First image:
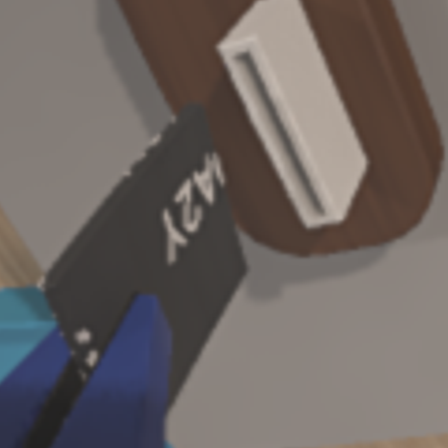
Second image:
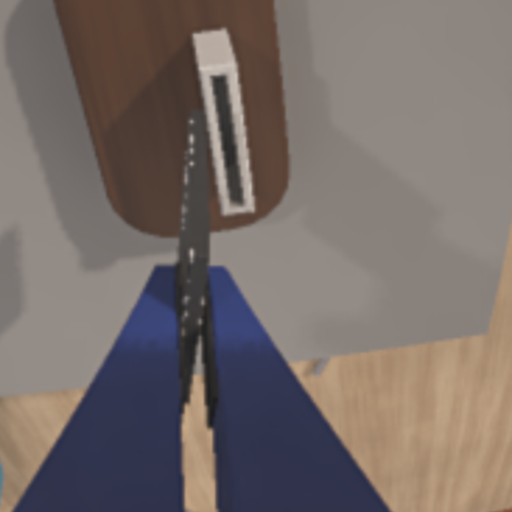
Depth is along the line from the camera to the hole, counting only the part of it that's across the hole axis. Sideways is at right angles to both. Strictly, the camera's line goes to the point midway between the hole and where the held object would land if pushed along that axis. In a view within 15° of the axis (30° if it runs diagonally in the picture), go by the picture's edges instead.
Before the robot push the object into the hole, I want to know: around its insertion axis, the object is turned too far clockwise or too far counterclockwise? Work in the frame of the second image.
Too far clockwise
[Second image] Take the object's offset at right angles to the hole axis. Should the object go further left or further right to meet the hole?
right
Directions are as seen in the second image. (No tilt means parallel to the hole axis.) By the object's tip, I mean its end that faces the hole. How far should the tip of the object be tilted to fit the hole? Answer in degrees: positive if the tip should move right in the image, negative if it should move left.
-2.9°
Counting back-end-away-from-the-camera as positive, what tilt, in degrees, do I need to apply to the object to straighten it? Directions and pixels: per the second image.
1.5 degrees
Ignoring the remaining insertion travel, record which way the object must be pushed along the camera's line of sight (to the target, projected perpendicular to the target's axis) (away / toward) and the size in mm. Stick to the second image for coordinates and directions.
Toward, 1.1 mm
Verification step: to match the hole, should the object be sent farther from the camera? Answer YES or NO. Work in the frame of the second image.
NO
